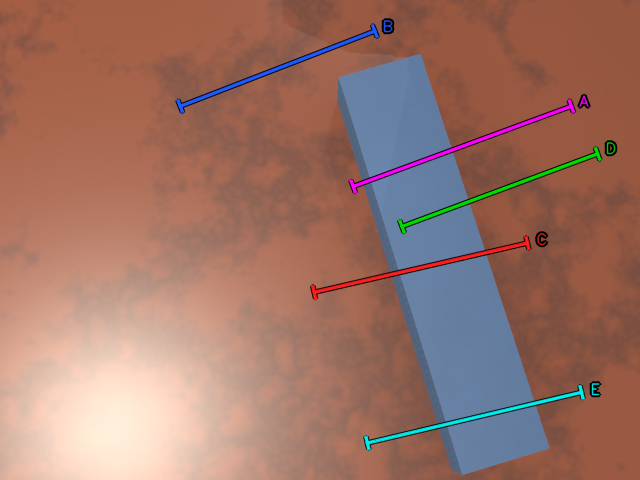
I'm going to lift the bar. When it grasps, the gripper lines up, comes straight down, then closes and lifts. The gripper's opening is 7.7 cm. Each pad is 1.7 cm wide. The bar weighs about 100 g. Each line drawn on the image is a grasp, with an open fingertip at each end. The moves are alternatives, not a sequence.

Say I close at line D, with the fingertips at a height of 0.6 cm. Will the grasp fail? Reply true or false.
true

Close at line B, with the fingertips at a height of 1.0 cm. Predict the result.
The fingers miss it, and close on air.

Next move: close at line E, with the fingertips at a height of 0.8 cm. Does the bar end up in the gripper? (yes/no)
yes

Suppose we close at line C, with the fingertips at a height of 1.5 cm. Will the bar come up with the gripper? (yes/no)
yes
